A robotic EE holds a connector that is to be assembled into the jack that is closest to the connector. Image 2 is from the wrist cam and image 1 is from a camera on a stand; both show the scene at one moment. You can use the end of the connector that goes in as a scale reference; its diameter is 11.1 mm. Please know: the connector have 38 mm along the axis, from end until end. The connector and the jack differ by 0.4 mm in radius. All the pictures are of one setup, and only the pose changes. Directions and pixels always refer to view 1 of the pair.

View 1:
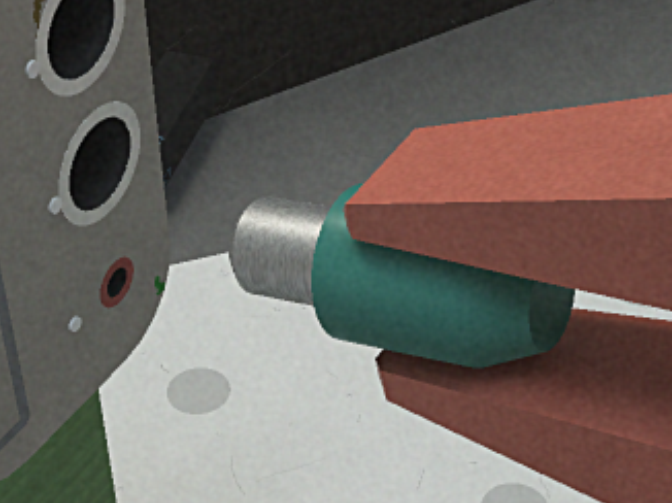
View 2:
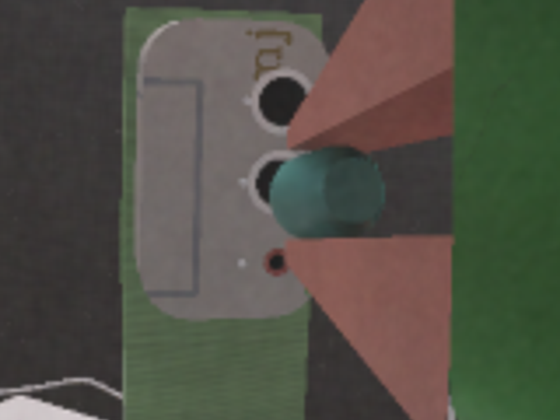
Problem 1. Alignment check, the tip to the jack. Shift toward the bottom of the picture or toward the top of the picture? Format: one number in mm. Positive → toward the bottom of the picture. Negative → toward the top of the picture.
-2.0
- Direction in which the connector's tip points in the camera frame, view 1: [-0.86, -0.16, 0.49]

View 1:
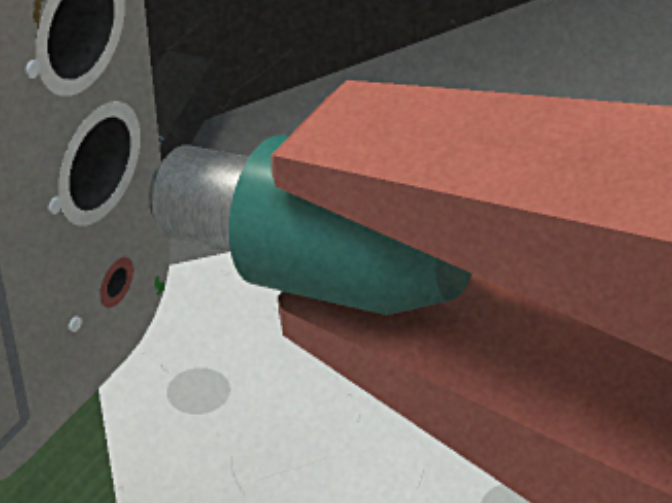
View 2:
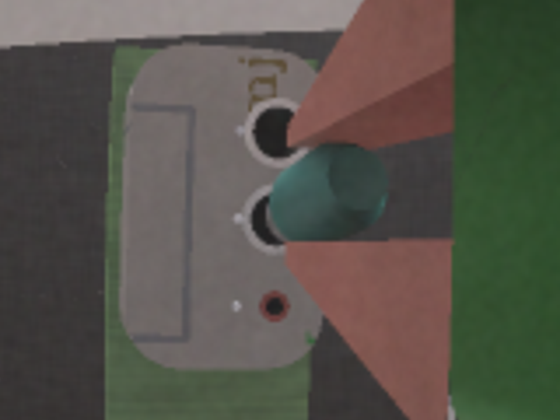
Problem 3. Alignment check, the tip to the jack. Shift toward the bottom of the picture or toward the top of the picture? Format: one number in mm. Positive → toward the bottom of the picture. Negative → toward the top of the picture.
0.2
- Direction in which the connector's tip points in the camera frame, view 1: [-0.88, -0.20, 0.44]

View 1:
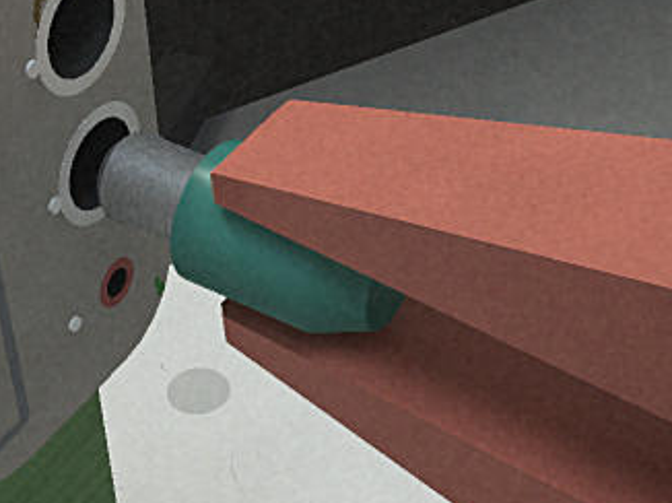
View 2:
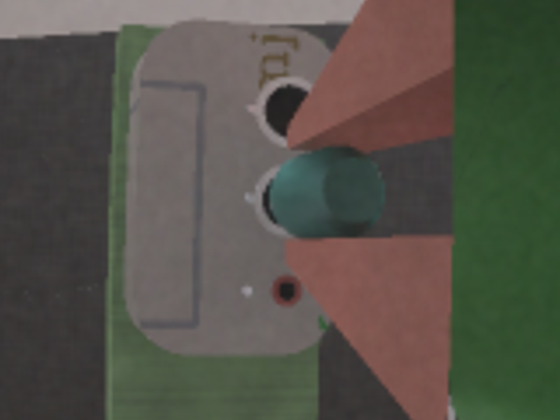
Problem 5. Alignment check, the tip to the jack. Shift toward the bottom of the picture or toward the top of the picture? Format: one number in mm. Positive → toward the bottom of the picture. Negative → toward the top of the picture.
0.0
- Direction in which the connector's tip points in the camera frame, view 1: [-0.85, -0.36, 0.38]

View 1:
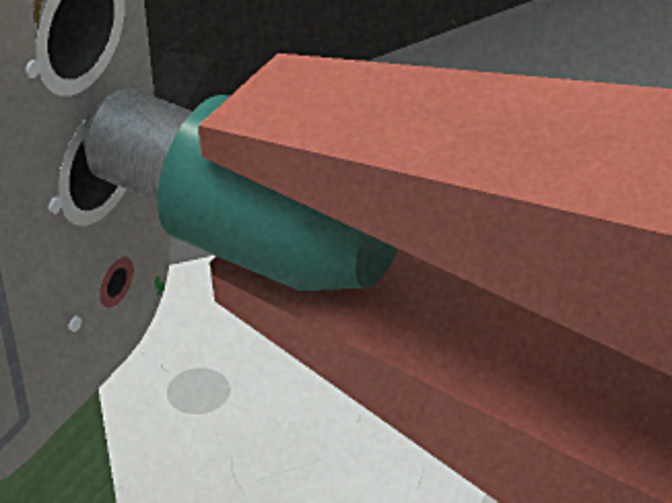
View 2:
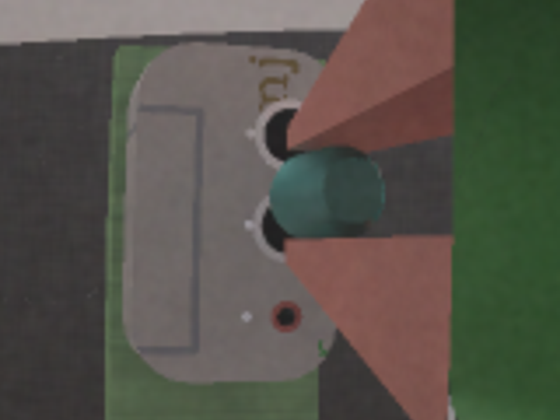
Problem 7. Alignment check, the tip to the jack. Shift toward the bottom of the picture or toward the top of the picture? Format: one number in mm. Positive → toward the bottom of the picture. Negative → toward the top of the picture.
4.1
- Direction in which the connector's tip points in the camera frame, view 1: [-0.85, -0.36, 0.38]
